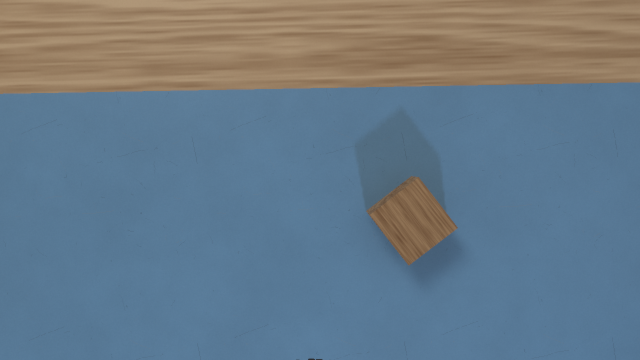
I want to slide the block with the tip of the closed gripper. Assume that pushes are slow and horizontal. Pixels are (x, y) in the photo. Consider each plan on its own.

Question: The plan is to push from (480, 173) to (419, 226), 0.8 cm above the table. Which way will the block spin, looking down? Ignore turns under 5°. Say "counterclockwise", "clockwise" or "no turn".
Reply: clockwise

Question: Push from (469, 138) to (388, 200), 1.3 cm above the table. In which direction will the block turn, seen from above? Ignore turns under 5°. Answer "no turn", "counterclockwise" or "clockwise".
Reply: counterclockwise

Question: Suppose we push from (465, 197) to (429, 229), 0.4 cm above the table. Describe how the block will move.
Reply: It slides, and turns clockwise by about 40° (seen from above).

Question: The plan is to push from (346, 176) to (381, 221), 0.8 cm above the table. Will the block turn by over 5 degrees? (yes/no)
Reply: yes

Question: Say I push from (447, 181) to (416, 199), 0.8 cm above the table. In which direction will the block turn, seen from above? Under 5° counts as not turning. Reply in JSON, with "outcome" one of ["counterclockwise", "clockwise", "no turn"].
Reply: {"outcome": "counterclockwise"}

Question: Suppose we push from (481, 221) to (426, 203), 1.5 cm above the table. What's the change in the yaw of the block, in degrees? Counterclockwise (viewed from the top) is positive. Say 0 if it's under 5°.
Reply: 12
